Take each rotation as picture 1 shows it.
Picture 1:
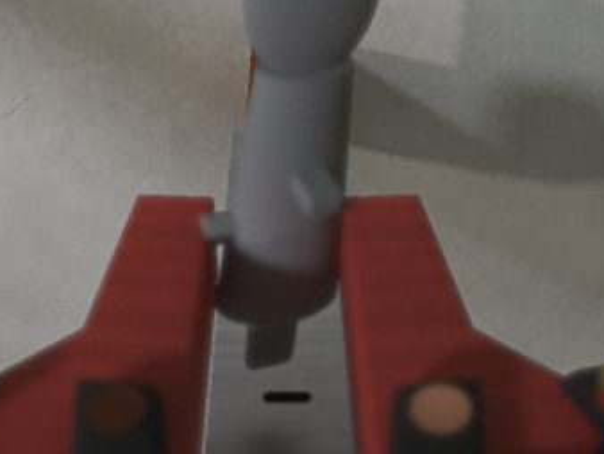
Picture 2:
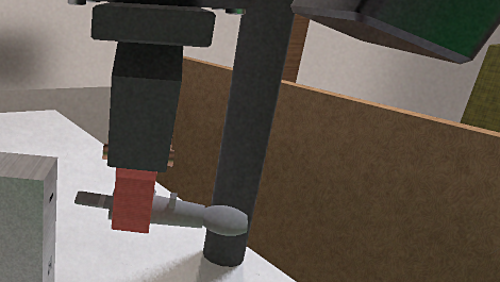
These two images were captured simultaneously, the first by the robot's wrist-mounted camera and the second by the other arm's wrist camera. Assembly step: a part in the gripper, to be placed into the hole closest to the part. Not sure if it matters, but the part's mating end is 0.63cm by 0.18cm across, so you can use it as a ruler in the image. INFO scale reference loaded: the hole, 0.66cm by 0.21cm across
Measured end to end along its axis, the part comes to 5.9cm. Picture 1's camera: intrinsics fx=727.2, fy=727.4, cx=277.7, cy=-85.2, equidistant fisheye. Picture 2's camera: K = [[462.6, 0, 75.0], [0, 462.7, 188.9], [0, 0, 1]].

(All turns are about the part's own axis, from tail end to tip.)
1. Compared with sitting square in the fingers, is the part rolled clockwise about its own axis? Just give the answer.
No

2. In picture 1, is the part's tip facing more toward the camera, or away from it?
Away
